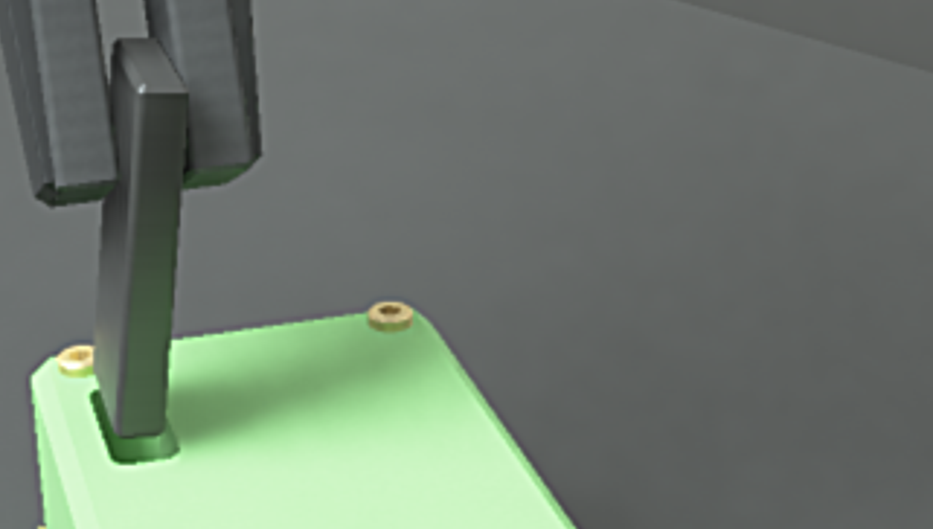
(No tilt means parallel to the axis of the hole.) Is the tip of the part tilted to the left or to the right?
The tip is tilted to the left.

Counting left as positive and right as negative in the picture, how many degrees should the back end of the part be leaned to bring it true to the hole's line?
7.6°
